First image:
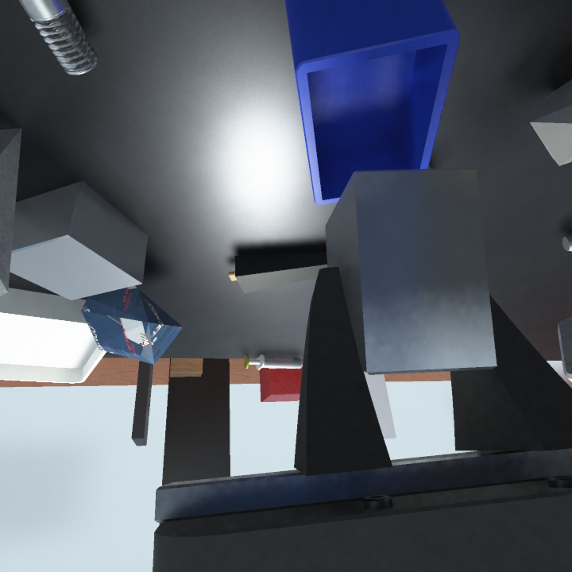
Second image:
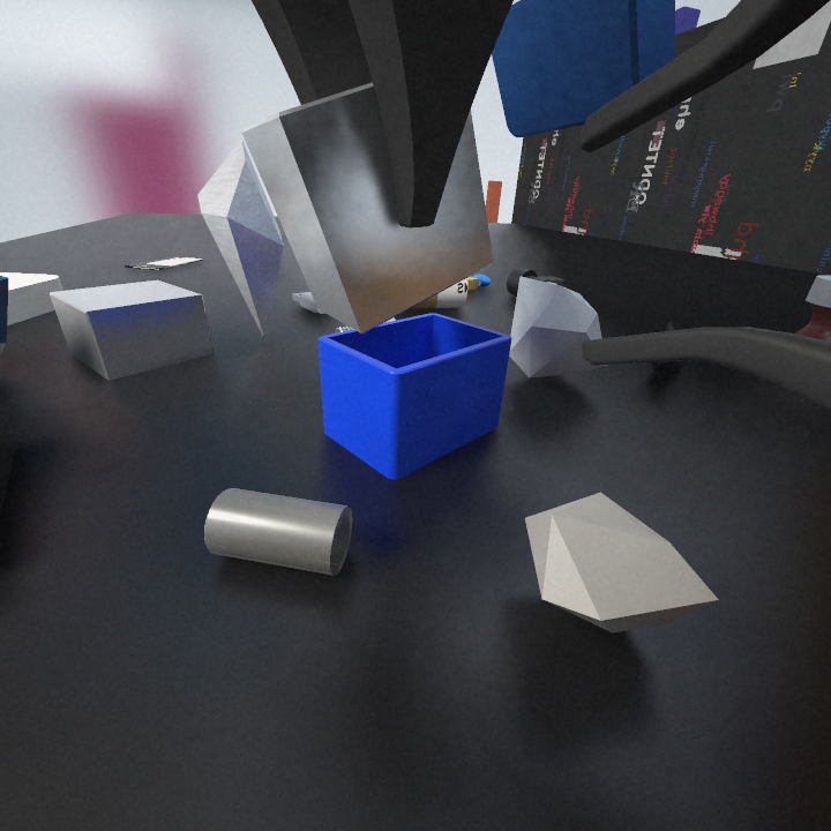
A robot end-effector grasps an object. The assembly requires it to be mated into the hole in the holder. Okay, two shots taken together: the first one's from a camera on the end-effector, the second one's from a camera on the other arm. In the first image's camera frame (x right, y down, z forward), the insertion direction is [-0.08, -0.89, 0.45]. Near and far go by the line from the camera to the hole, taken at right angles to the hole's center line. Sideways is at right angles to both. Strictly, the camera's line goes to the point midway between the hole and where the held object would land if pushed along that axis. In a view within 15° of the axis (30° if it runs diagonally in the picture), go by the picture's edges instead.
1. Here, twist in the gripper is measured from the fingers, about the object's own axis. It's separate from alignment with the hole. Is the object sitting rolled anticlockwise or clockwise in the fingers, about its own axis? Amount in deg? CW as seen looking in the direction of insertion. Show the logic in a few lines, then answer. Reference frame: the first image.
Across its leading end, its midline runs from (338, 202) to (431, 199)
Square in the fingers, that would run from (338, 201) to (431, 200)
So it's rolled about 1° anticlockwise
=> 1° anticlockwise
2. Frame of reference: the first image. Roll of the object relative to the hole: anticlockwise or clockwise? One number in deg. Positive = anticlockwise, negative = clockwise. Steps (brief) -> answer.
Across its leading end, its midline runs from (338, 202) to (431, 199)
Matched to the hole, that would run from (337, 205) to (434, 196)
So it's rolled about 11° clockwise
=> -11
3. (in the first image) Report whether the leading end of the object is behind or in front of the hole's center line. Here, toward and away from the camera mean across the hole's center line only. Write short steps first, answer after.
The first image: leading end at (385, 201), hole at (371, 138)
The second image: leading end at (403, 288), hole at (418, 336)
Let g be the gap along the axis, d the offset away from the first image's camera, and s the offset to the right in the first image
s ≈ -0.4 mm
In the first image it looks 16.6 mm out along the axis: 0.7 g + 0.71 d = 16.6
In the second image it looks 12.7 mm out along the axis: 0.95 g - 0.25 d - 0.16 s = 12.7
Solving: g = 15.4 mm, d = 8.2 mm
=> behind
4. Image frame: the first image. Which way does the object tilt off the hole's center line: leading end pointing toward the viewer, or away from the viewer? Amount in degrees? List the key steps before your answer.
If it were straight, the object would be seen about 53° from end-on
It's seen about 72° from end-on
Its back end leans 72 - 53 = 19° away from the viewer, so its leading end points toward the viewer
=> 19° toward
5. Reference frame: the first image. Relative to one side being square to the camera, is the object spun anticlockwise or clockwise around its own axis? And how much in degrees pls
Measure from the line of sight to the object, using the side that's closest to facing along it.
19° clockwise
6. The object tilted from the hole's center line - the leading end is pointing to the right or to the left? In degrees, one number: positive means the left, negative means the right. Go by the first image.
-9
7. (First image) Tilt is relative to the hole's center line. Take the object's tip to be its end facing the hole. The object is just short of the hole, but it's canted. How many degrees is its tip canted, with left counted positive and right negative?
-9°
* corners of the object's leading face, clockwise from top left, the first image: (355, 170), (471, 168), (405, 221), (327, 223)
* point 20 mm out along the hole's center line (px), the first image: (386, 196)
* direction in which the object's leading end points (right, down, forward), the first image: [-0.04, -0.99, 0.12]
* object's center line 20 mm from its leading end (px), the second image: (381, 211)
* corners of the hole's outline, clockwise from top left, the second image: (327, 337), (433, 314), (503, 336), (396, 368)
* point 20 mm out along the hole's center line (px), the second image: (422, 267)
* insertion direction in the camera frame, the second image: [-0.04, 0.88, 0.47]
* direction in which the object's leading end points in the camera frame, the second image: [0.26, 0.76, 0.60]
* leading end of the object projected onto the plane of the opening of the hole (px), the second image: (401, 343)
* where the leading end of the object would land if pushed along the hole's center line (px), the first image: (375, 159)
